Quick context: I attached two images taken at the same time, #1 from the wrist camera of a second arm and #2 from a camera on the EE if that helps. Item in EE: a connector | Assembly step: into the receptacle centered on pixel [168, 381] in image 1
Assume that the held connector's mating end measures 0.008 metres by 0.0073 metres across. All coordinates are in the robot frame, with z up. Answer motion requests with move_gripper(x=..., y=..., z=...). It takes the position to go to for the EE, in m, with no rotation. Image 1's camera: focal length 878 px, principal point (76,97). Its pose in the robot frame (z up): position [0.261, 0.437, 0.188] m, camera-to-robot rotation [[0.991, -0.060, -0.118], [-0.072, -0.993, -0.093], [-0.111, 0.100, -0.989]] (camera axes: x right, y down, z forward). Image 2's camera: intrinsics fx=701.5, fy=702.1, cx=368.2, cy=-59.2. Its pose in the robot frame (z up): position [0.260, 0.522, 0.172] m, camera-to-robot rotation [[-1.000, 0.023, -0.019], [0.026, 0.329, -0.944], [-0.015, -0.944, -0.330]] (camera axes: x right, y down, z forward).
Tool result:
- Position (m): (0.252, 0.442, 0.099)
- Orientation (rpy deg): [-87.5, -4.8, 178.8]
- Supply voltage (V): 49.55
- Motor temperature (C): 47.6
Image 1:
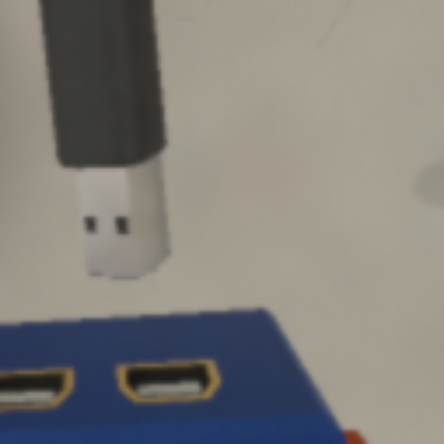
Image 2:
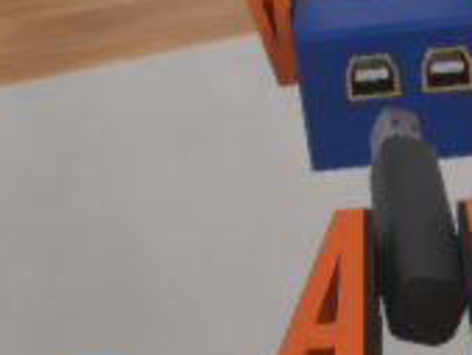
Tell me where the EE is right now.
(0.252, 0.442, 0.099)
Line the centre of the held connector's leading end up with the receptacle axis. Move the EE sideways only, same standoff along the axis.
move_gripper(x=0.256, y=0.442, z=0.103)
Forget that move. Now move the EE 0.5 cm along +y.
move_gripper(x=0.252, y=0.447, z=0.099)
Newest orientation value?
[-87.5, -4.8, 178.8]
